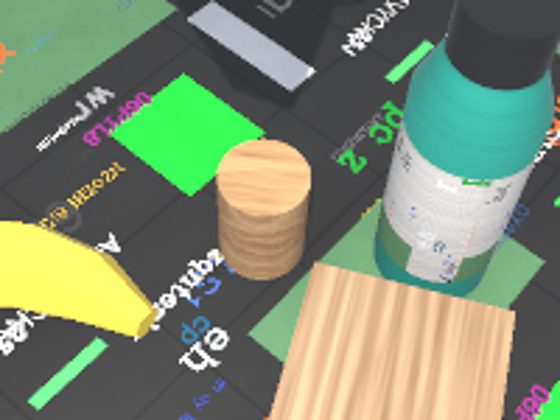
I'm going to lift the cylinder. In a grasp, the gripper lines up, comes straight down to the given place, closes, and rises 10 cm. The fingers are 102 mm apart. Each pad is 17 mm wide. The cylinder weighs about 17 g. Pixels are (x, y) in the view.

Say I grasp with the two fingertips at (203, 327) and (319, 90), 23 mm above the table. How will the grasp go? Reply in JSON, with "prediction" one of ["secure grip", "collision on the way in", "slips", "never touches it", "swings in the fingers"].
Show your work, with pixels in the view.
Way in: clear.
The fingers overlap it by 17 mm from their tips.
Width at the pads: 29 mm
Once gripped, the pads press on it head-on.
Weight: about 17 g
Center of mass: (263, 211), 0 mm horizontally from the middle of where it's gripped
The pads can hold that.
Answer: {"prediction": "secure grip"}
